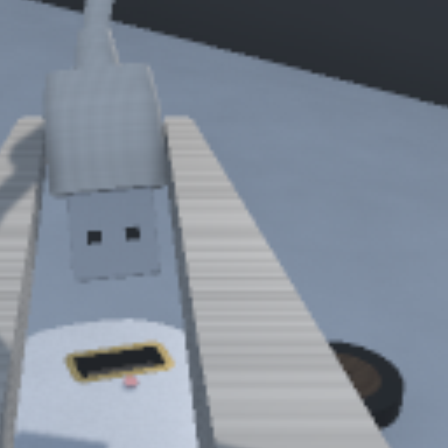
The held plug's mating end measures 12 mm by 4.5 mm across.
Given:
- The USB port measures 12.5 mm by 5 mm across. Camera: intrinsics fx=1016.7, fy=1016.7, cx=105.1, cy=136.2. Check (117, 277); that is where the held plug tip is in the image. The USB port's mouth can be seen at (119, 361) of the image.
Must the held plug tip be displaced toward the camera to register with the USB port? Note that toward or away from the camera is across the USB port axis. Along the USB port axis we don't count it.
Yes
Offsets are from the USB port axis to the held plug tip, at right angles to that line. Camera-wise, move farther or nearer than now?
Nearer
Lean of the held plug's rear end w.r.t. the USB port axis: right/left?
Left
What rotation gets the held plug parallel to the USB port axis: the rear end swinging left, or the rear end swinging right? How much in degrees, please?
Right, 7°
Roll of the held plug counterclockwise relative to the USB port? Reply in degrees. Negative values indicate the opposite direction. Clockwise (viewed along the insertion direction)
-16
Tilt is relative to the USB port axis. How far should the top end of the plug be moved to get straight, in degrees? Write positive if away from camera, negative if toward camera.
-31°
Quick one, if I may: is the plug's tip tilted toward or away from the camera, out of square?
Toward
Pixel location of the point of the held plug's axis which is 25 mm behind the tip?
(100, 101)
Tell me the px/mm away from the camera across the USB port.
4.1
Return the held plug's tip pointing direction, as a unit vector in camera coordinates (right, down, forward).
[0.10, 0.98, -0.17]
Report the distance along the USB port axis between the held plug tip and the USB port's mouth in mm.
12.4 mm
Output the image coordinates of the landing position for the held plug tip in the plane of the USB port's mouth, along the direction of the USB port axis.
(115, 353)
